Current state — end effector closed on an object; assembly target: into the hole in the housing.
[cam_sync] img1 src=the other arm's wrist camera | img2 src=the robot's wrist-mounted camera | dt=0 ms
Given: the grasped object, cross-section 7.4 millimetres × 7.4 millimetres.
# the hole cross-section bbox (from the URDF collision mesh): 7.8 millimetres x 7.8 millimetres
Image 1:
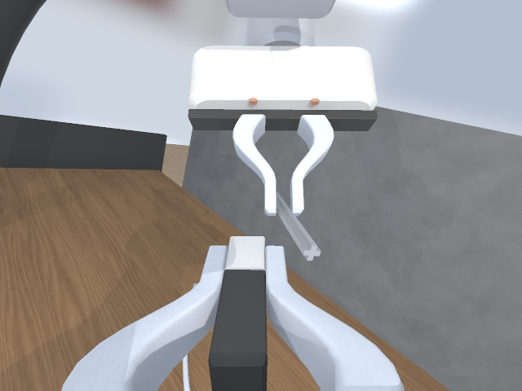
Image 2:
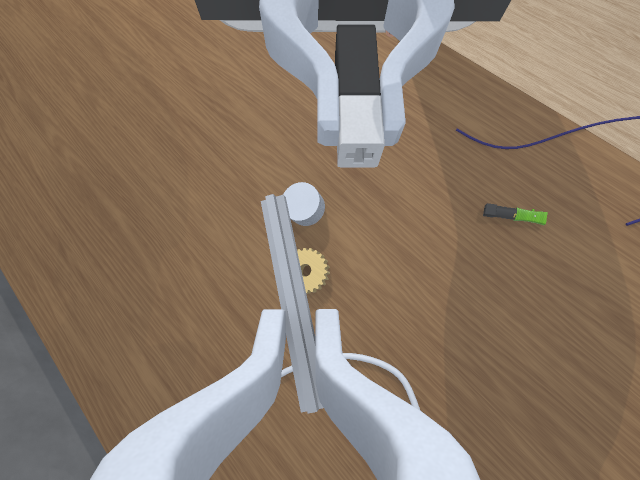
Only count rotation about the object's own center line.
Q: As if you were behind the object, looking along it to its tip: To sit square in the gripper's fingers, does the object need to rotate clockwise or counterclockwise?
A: clockwise
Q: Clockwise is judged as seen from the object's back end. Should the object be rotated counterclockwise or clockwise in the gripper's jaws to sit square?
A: clockwise
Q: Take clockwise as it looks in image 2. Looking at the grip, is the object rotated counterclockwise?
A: yes
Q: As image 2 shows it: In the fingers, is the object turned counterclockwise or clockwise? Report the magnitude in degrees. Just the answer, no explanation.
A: counterclockwise, 12 degrees
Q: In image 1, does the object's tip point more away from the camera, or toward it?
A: toward
